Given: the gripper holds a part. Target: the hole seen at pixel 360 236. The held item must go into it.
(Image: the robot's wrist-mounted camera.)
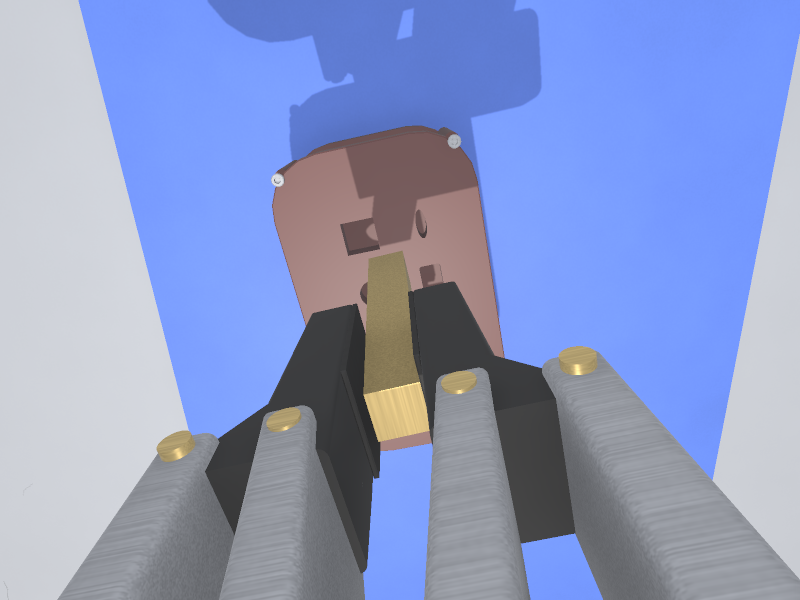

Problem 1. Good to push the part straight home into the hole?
No. Shift the part 10.6 mm left and 4.5 mm toward the camera. Then guide it straight in.
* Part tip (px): (389, 270)
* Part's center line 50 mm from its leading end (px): (395, 349)
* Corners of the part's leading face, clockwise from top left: (368, 258), (402, 250), (410, 282), (377, 289)
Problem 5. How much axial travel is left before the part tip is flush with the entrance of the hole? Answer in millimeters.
Unclear from nearly end-on: probably 14 to 32 mm. A look from the side would help.
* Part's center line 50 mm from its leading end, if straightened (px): (389, 341)
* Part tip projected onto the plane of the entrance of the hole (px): (389, 253)
